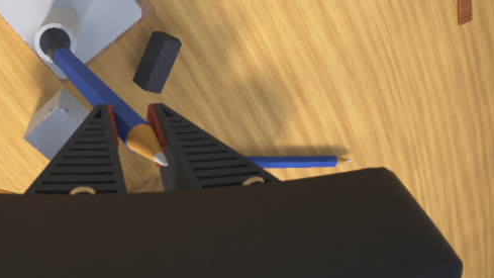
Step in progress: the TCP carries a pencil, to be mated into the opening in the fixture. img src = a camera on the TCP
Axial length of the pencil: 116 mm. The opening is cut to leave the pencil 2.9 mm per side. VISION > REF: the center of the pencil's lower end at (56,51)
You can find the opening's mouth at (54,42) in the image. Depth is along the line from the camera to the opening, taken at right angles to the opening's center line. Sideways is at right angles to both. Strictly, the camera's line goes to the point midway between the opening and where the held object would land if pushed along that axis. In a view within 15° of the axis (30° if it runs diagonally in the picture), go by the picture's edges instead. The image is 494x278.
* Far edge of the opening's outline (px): (49,56)
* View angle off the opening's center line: 17.6°
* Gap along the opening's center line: 1.5 mm
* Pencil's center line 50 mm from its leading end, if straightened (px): (42,89)

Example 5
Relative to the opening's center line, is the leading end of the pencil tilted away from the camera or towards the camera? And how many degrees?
Away, 9.8°

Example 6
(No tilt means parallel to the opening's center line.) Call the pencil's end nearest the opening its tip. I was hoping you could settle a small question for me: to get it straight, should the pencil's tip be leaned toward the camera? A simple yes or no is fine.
Yes

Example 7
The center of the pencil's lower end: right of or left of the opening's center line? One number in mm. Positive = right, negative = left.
2.4

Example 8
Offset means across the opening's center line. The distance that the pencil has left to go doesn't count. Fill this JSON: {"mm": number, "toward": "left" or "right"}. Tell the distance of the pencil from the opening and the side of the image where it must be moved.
{"mm": 2.4, "toward": "left"}

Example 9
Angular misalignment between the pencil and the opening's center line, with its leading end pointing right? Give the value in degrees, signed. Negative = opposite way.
-17.9

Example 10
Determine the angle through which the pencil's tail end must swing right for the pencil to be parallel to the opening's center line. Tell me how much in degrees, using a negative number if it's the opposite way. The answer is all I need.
-17.9
